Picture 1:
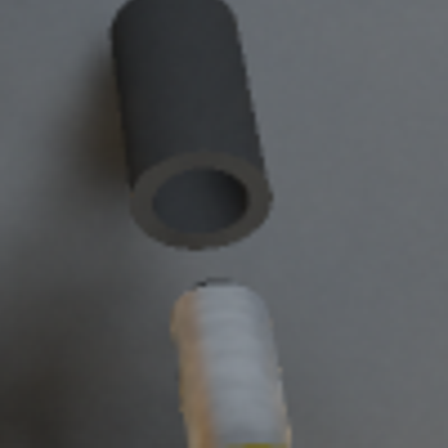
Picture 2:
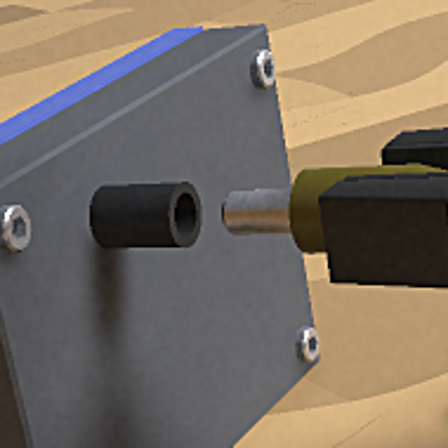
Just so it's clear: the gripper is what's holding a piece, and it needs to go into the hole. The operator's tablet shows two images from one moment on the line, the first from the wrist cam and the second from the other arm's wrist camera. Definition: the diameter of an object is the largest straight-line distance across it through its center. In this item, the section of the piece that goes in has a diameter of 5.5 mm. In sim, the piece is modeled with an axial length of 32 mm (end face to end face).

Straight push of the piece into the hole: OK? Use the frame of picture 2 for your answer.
Yes. It's lined up and straight, so push it straight in.
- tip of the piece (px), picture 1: [216, 302]
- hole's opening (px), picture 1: [200, 200]
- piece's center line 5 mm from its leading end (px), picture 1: [231, 391]
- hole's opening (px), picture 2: [185, 214]
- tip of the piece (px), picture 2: [228, 213]
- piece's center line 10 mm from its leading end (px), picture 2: [300, 211]
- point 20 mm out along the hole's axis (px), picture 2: [327, 211]
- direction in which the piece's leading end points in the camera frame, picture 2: [-0.85, -0.06, 0.52]
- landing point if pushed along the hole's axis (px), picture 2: [185, 214]
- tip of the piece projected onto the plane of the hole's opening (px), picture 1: [200, 200]
